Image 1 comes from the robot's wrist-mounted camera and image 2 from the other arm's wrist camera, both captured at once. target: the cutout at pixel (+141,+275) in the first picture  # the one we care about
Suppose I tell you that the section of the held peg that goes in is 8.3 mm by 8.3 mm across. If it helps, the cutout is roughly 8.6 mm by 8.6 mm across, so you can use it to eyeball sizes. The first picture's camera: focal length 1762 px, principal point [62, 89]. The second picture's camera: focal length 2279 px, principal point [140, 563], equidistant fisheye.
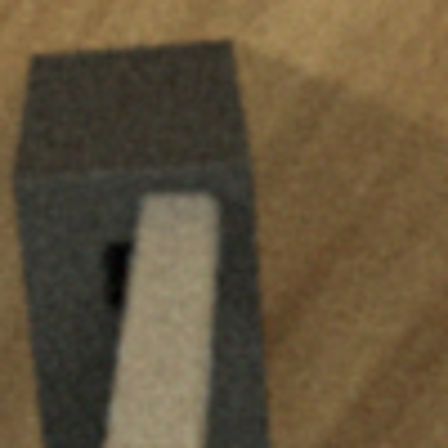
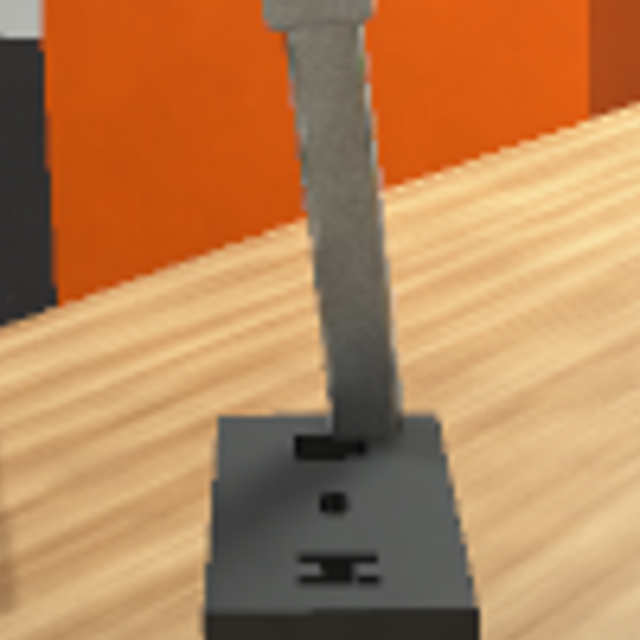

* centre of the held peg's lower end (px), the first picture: [179, 228]
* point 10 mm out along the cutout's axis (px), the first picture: [142, 318]
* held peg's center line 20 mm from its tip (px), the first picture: [168, 332]
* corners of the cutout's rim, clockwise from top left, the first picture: [99, 242], [177, 237], [183, 307], [106, 312]
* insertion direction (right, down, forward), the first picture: [0.03, -0.36, 0.93]
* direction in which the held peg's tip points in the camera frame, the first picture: [0.11, -0.45, 0.89]
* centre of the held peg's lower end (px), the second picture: [368, 422]
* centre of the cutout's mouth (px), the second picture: [330, 446]
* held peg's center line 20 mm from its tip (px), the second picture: [350, 261]
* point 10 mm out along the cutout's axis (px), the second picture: [329, 362]
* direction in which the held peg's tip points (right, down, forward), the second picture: [0.14, 0.88, 0.45]
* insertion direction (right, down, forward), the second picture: [0.04, 0.93, 0.37]
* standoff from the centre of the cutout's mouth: 0.9 mm
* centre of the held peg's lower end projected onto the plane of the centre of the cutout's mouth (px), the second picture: [368, 429]
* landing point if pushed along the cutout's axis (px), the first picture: [179, 224]

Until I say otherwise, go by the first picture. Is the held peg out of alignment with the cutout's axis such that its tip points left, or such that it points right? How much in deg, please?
5 degrees right

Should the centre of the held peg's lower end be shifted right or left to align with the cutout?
left

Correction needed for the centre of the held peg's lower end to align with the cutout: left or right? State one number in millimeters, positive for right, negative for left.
-4.4

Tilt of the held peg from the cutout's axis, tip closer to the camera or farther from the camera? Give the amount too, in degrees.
6 degrees closer

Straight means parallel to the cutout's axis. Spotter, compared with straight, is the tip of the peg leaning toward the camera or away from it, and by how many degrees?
Toward the camera, 6°

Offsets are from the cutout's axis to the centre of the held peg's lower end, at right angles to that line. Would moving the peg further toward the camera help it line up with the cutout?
No

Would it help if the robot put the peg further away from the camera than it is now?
Yes

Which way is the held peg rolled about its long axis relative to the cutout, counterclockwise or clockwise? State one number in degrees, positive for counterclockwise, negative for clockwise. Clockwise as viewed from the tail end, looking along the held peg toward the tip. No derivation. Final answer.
-4

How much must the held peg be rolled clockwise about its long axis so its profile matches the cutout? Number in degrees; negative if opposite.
-4

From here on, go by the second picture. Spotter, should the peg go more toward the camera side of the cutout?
Yes

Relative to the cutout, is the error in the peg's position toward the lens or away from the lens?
Away from the lens
